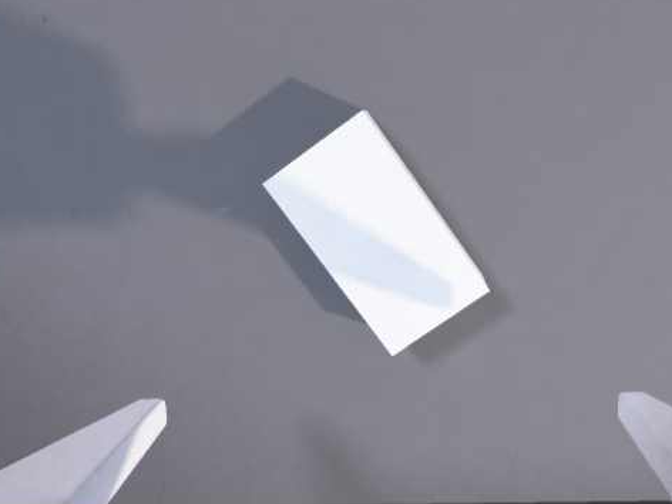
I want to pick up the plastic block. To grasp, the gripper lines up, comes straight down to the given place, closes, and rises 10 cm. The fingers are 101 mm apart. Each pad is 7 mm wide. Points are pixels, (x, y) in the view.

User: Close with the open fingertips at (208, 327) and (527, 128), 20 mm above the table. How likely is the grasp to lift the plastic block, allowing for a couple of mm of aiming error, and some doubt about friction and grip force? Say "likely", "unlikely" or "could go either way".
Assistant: could go either way
